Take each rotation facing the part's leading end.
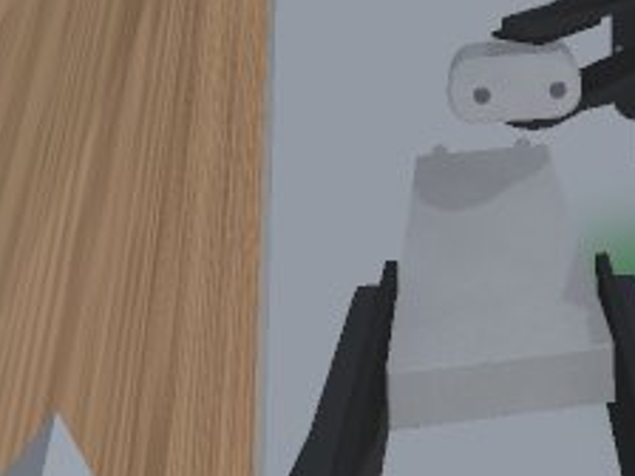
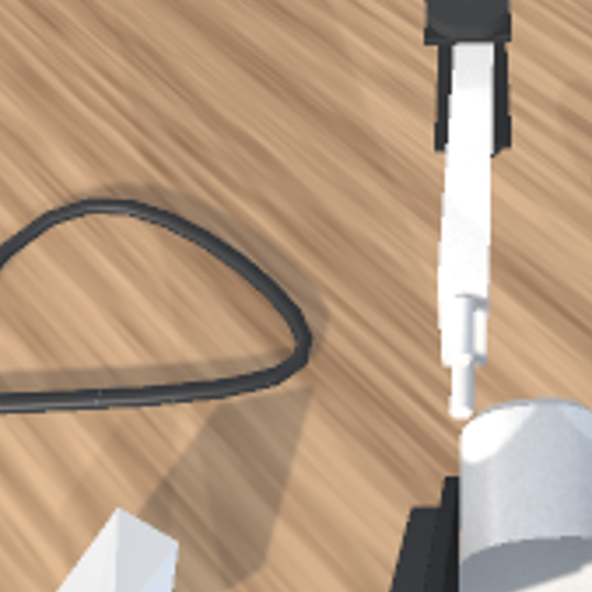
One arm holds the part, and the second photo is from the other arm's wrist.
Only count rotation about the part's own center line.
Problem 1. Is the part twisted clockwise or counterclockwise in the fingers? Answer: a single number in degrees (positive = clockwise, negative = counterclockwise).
2
